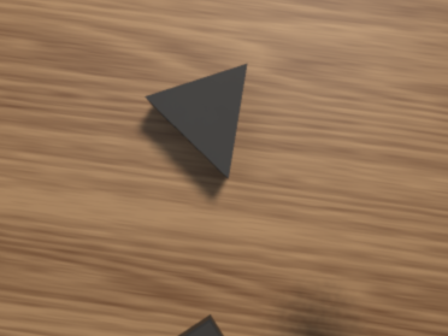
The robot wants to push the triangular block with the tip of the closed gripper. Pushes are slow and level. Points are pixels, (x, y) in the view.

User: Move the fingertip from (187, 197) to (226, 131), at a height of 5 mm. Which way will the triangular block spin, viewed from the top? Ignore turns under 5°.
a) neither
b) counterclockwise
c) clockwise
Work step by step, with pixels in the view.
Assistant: In the view, it goes mostly up.
The center of mass is at (207, 116).
The push's line passes right of the center of mass.
Pushing up, right of the center of mass, turns it counterclockwise.
Answer: b
